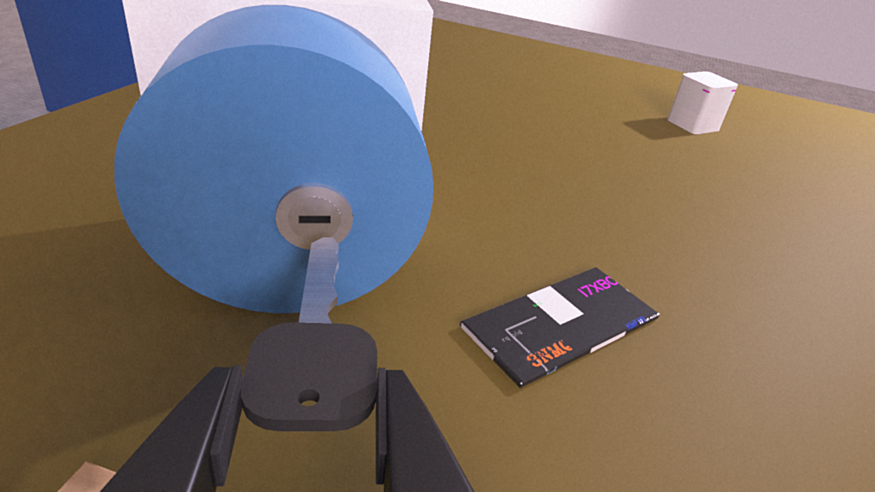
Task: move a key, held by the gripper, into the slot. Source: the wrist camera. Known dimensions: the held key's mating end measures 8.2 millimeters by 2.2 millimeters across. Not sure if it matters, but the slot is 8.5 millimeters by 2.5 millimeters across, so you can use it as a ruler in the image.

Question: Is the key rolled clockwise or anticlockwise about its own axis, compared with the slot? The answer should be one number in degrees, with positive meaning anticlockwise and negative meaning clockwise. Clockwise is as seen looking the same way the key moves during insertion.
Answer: 0
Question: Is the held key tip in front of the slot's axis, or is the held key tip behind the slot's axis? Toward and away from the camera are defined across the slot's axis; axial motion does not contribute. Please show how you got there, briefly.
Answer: Tip at [328, 240], slot at [314, 219]
Gap along the axis ≈ 8.6 mm
Pushed straight in, it lands at [328, 223]
Its miss has a component of 3.4 px away from the viewer
Scale that way ≈ 3.05 px/mm
Offset = 3.4 / 3.05 = 1.1 mm
Final answer: behind
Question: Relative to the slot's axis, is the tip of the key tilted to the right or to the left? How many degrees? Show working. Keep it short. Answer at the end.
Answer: Tip at [328, 240]
50 mm back along its center line: [310, 387]
If it were straight, that would be at [328, 387]
The difference has a component of 17.6 px to the left
At about 5.25 px/mm, that's 17.6 / 5.25 = 3.4 mm
Its tail end leans asin(3.4 / 50) = 4° that way, so its tip points to the right
Final answer: right, 4°
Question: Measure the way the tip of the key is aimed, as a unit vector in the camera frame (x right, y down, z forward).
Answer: [-0.09, -0.58, 0.81]
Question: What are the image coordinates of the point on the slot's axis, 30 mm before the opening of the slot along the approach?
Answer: [312, 289]
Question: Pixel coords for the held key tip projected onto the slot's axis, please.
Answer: [314, 237]
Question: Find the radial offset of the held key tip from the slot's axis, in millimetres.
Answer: 3.9 mm
